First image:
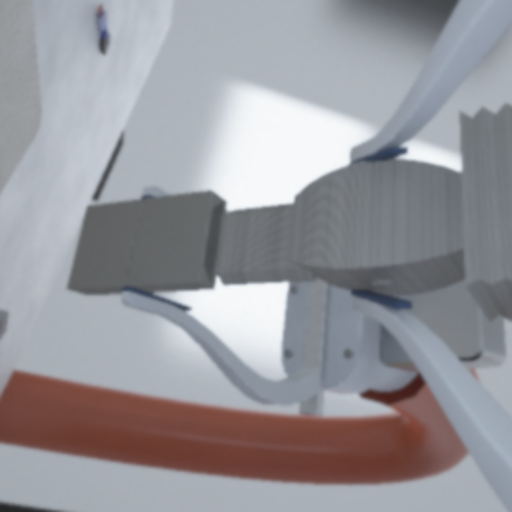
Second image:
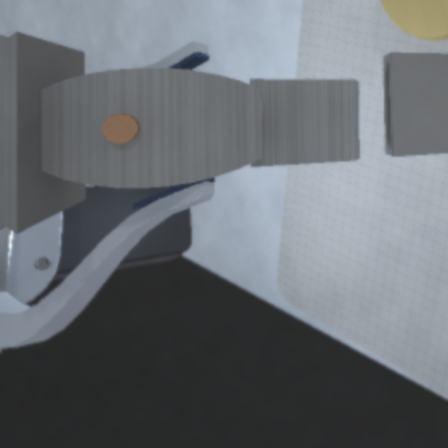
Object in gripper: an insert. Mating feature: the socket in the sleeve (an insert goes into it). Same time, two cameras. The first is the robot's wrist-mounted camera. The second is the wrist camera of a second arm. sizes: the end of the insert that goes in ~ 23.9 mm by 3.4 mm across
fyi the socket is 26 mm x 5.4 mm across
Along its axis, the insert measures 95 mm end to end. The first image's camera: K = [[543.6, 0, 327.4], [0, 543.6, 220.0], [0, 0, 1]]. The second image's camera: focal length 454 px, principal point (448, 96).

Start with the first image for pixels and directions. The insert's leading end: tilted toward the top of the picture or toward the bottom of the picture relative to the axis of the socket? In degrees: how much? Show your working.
Leading end at (223, 245)
50 mm back along its center line: (388, 230)
If it were straight, that would be at (388, 231)
The difference has a component of 1.2 px toward the top of the picture
At about 3.91 px/mm, that's 1.2 / 3.91 = 0.3 mm
Its back end leans asin(0.3 / 50) = 0° that way
Answer: 0°
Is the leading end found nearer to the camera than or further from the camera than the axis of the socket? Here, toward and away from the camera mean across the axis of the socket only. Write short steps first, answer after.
The first image: leading end at (223, 245), socket at (214, 239)
The second image: leading end at (358, 119), socket at (387, 104)
Let g be the gap along the axis, d the offset away from the first image's camera, and s the offset downward in the first image
s ≈ 1.9 mm
In the first image it looks 2.4 mm out along the axis: 0.82 g + 0.57 d = 2.4
In the second image it looks 8.7 mm out along the axis: 0.97 g - 0.23 d - 0.09 s = 8.7
Solving: g = 7.6 mm, d = -6.7 mm
Answer: nearer
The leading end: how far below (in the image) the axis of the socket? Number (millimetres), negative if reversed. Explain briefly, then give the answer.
Leading end at (223, 245), socket at (214, 239)
Gap along the axis ≈ 7.6 mm
Pushed straight in, it lands at (202, 246)
Its miss has a component of 6.4 px toward the bottom of the picture
Scale that way ≈ 3.31 px/mm
Offset = 6.4 / 3.31 = 1.9 mm
Answer: 1.9
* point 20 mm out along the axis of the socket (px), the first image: (271, 234)
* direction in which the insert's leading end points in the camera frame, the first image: [-0.92, 0.09, 0.38]
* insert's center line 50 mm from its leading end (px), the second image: (162, 125)
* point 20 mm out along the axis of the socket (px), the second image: (316, 106)
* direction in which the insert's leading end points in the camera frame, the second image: [0.93, -0.01, 0.37]
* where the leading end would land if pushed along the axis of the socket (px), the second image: (383, 118)
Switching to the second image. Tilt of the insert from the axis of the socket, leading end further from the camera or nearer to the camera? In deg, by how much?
0°
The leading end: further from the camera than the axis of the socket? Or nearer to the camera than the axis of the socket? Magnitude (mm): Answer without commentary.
further, 5.6 mm
